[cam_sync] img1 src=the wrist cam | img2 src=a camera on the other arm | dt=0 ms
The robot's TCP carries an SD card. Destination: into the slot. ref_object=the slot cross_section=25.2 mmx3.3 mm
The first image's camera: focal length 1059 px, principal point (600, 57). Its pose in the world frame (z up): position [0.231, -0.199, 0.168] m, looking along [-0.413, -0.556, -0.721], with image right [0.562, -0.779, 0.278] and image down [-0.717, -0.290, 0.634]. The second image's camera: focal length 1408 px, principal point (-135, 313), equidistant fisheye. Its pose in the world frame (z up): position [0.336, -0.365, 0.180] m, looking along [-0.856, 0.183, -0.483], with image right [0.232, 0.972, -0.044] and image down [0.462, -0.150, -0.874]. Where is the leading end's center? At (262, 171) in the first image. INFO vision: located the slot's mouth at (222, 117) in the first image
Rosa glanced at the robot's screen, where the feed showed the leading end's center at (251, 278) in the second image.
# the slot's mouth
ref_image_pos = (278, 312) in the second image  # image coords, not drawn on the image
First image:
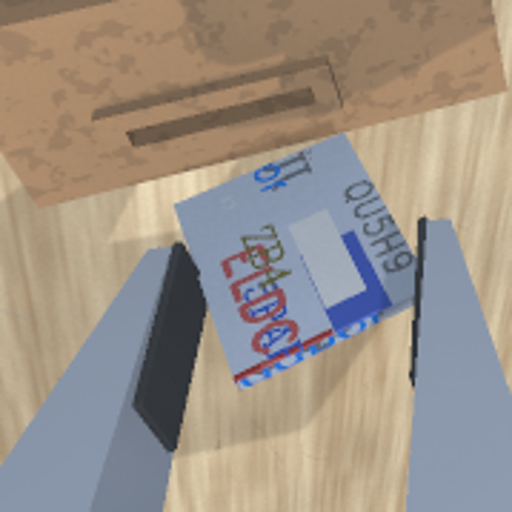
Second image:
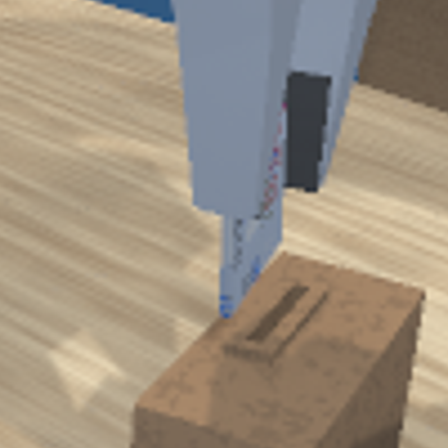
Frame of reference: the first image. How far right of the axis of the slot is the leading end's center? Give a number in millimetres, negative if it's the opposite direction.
4.8

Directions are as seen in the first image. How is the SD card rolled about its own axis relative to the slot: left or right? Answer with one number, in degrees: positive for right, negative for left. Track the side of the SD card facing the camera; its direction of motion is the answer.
0.0

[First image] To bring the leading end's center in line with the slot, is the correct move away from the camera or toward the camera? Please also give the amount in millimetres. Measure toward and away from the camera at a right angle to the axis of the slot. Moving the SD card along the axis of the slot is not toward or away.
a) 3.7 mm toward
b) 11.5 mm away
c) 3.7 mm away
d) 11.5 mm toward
a

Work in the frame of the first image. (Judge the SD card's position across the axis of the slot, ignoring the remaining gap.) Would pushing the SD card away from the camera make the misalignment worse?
Yes

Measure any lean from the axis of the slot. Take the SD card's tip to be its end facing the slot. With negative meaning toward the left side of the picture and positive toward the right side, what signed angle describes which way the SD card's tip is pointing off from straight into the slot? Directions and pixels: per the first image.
-12.7°

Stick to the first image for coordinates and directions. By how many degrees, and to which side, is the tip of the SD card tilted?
12.7° to the left

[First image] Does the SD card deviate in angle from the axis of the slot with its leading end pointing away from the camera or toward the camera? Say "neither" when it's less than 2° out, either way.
Away
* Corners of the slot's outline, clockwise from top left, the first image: (124, 131), (310, 86), (316, 103), (133, 148)
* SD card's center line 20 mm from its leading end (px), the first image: (307, 268)
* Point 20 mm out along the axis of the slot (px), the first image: (226, 225)
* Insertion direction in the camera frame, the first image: [-0.28, -0.63, 0.72]
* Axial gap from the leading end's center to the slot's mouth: 7.5 mm
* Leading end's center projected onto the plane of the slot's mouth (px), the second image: (248, 314)
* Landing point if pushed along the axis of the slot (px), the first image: (260, 134)

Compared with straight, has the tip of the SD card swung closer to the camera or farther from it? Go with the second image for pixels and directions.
farther

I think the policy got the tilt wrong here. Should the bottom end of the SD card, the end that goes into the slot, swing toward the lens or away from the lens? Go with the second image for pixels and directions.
toward
